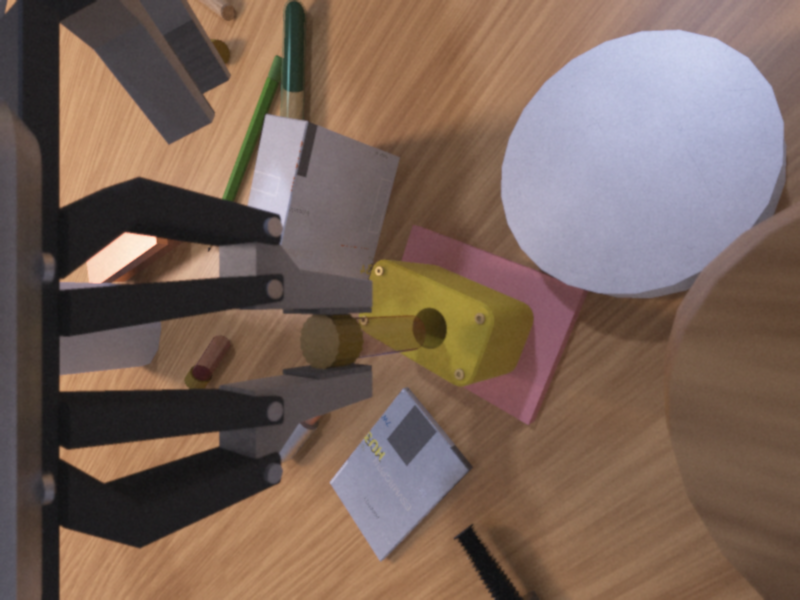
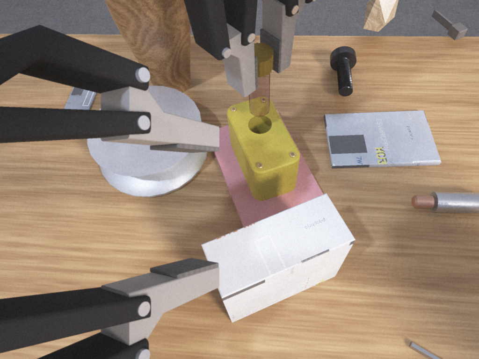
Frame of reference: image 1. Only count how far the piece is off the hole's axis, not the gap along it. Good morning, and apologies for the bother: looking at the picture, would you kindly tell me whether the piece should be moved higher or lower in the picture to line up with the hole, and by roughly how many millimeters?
Higher, by 1.1 mm
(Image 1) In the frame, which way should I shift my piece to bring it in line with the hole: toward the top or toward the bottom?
top
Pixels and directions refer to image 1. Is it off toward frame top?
No
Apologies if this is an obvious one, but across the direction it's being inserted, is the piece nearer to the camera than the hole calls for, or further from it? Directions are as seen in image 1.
nearer
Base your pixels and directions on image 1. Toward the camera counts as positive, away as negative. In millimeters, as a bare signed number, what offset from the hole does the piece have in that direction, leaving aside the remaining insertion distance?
1.1
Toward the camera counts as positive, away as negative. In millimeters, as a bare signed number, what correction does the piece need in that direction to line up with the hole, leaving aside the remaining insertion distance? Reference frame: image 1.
-1.1
